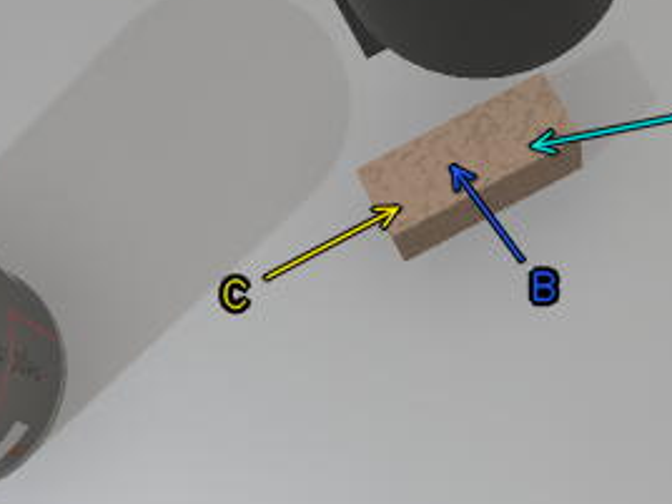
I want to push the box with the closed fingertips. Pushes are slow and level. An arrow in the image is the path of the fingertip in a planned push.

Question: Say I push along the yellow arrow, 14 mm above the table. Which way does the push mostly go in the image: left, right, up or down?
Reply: right

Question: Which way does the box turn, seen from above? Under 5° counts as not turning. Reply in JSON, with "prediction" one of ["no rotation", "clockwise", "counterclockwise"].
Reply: {"prediction": "no rotation"}
